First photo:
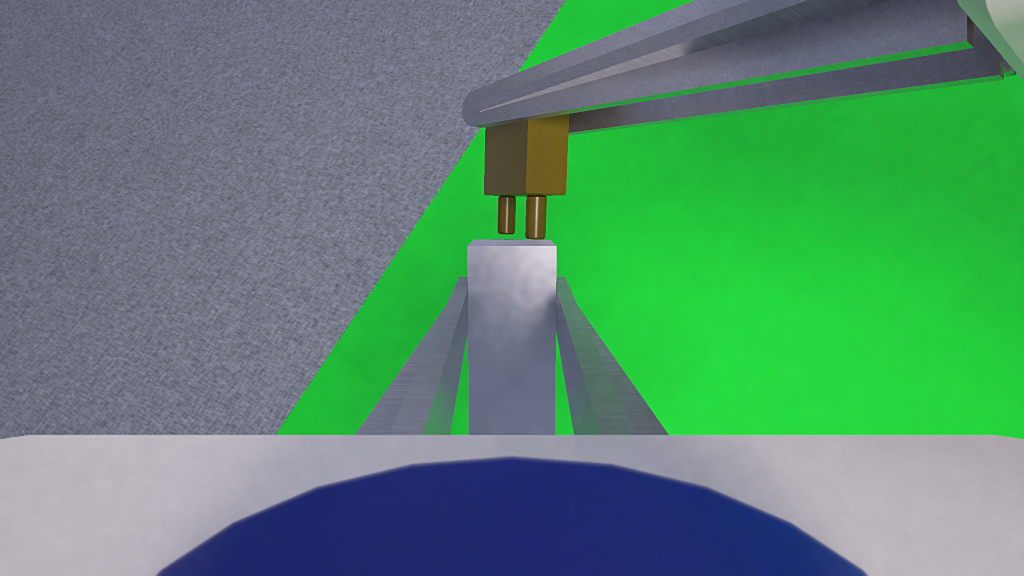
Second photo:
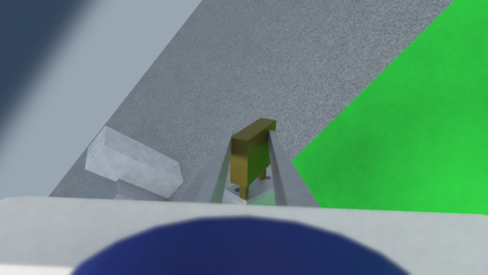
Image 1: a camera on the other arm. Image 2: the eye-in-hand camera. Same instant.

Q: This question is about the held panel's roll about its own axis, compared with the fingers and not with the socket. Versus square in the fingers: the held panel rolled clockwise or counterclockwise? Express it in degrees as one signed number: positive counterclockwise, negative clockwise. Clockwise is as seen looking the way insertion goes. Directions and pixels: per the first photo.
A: -26
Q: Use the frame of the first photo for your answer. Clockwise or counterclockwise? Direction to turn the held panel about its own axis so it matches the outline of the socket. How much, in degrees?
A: clockwise, 18 degrees
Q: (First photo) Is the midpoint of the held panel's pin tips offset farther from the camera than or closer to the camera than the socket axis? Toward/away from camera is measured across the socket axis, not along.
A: closer
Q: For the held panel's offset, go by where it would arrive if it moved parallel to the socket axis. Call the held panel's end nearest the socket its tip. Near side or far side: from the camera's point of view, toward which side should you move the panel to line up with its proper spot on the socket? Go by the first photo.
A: Far side
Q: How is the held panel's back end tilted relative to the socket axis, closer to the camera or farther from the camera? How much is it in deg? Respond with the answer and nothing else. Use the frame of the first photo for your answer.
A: closer, 2 degrees
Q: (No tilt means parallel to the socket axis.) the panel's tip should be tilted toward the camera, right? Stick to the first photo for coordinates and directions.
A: yes
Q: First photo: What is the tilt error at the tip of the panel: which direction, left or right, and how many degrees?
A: Left, 2°
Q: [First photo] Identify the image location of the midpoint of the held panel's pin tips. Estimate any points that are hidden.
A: [519, 236]
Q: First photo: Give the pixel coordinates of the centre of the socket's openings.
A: [503, 239]
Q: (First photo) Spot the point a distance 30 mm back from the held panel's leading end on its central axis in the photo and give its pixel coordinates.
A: [522, 140]
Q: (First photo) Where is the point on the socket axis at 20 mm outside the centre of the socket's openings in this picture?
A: [503, 177]
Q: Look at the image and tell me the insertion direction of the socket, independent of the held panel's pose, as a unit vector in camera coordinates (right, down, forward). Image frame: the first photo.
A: [0.00, 1.00, 0.09]
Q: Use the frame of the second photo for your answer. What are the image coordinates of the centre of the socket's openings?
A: [253, 183]
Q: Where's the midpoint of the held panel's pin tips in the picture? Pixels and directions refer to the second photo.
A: [253, 187]
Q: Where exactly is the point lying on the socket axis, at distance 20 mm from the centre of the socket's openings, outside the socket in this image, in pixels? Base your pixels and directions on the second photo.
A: [254, 158]
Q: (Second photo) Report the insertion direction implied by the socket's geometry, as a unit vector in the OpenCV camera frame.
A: [-0.02, 0.95, 0.32]
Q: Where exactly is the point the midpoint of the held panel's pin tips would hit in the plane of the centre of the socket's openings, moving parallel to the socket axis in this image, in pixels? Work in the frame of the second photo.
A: [253, 188]
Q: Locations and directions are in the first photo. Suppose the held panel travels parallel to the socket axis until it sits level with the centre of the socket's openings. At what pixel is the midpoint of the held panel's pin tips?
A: [519, 239]
